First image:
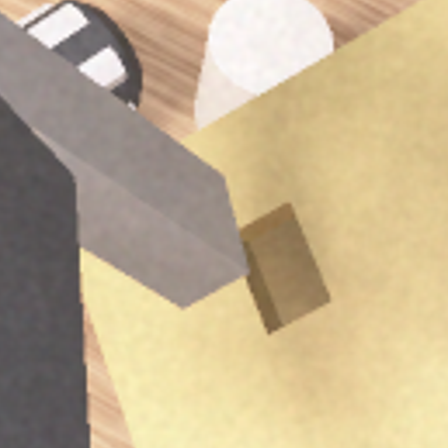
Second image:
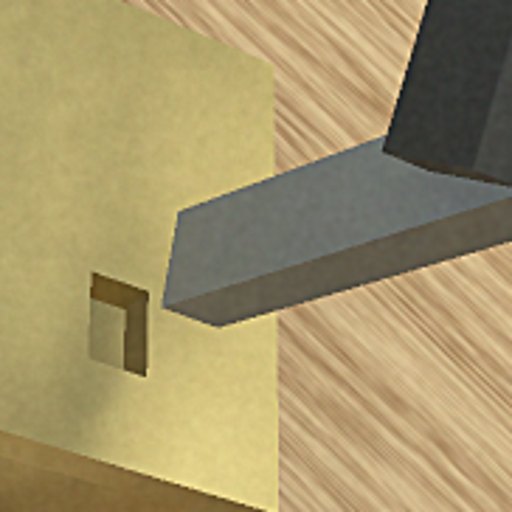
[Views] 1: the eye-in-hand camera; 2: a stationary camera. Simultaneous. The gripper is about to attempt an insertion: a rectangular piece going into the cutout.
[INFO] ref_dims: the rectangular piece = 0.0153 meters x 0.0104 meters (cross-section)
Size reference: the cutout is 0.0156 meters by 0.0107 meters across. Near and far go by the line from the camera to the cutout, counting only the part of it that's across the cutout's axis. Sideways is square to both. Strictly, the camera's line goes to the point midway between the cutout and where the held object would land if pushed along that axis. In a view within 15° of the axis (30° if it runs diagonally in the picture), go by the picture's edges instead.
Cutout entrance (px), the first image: [278, 267]
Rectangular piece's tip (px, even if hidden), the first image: [206, 243]
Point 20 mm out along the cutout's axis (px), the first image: [213, 247]
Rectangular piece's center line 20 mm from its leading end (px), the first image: [115, 181]
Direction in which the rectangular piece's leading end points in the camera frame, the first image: [0.55, 0.50, 0.67]
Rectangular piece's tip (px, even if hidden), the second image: [195, 270]
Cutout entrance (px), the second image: [118, 324]
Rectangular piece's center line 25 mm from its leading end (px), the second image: [292, 238]
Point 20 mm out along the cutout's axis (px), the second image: [190, 268]
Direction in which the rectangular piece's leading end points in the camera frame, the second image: [-0.59, 0.22, 0.78]
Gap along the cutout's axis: 20.9 mm
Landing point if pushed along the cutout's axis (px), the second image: [120, 328]
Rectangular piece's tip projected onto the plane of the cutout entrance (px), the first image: [274, 264]

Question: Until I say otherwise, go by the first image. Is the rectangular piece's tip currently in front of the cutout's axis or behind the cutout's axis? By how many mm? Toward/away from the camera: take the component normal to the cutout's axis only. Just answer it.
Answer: 0.7 mm behind

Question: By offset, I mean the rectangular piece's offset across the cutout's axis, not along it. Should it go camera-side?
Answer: Yes.

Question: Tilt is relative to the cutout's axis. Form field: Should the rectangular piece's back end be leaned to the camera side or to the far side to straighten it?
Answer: The back end should be leaned 11.4° to the camera side.

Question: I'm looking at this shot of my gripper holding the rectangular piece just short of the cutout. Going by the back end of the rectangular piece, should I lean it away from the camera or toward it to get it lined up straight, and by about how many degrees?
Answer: Toward the camera, 11.4°

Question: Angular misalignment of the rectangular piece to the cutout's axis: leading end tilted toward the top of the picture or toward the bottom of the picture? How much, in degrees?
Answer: 10.8° down

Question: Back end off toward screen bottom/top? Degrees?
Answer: Toward screen top, 10.8°

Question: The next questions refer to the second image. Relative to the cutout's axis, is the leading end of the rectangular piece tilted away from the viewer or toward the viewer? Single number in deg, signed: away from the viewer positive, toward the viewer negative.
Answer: 11.1

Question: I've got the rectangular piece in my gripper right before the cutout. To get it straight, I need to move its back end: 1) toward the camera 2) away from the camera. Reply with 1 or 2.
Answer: 2
